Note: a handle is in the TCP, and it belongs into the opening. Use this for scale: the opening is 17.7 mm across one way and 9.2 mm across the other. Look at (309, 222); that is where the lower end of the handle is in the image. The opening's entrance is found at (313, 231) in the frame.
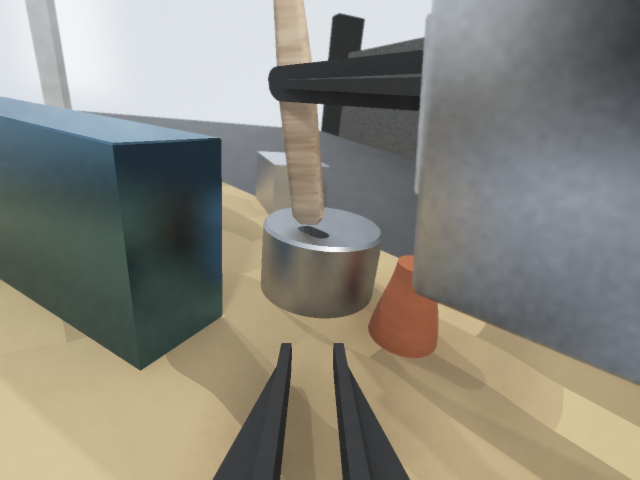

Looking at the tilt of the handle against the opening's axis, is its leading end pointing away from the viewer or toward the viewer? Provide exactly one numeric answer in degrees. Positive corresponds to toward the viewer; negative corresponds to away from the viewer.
-6
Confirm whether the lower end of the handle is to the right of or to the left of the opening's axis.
Left
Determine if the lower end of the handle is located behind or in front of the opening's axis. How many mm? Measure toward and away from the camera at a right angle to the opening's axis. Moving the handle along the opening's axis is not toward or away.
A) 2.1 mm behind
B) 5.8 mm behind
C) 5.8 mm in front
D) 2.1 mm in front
B
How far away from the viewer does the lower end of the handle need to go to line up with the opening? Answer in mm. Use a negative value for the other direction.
-5.8
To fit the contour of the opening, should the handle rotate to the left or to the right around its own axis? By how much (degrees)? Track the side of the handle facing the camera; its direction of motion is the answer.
Left, 30°
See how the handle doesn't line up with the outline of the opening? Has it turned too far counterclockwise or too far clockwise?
counterclockwise
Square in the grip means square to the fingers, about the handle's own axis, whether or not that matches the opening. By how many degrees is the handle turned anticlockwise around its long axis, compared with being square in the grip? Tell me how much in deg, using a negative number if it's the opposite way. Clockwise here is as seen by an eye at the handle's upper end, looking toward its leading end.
30
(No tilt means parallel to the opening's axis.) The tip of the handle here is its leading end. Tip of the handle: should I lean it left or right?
Left.
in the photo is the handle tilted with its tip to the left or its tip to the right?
right
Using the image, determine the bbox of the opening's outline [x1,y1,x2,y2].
[298, 225, 329, 238]
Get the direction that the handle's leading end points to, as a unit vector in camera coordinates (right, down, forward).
[0.07, 0.88, 0.47]
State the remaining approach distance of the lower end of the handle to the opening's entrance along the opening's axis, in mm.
2.4 mm
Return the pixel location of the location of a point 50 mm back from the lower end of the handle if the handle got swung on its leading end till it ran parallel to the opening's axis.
(319, 117)
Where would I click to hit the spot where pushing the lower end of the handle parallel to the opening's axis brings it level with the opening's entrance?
(308, 227)
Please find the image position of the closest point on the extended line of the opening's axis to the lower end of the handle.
(314, 227)
